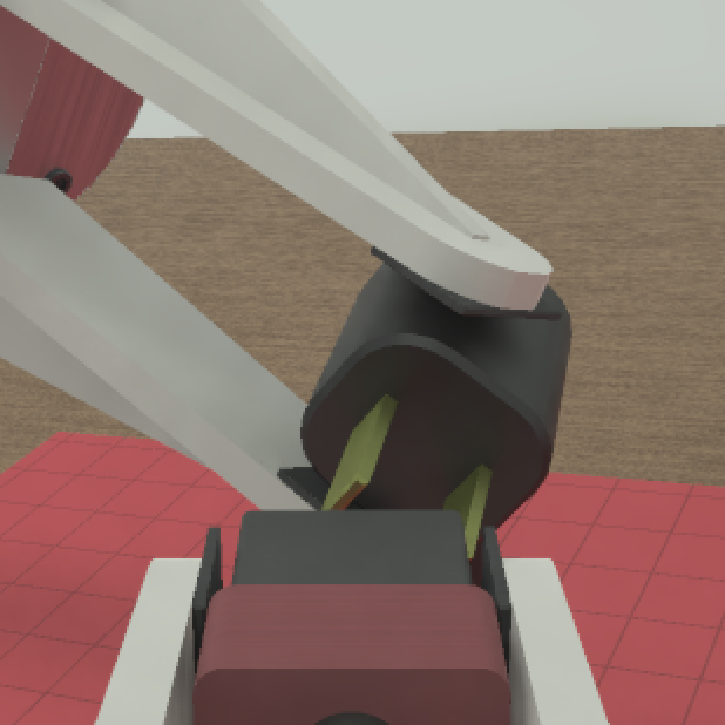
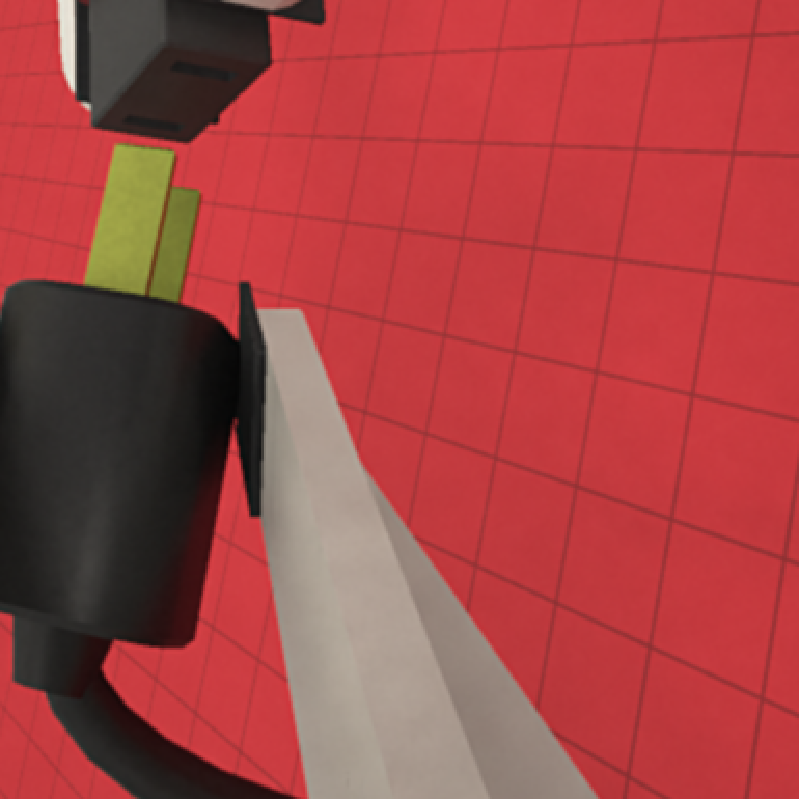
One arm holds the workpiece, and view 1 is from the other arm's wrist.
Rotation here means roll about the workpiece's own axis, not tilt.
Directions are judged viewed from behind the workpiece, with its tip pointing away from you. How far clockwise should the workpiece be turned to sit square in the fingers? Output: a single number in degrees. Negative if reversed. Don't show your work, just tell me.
16
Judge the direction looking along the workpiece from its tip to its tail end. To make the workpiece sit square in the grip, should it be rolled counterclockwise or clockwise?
Counterclockwise
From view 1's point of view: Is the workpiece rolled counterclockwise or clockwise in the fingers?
Clockwise
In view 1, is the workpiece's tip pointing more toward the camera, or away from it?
Toward
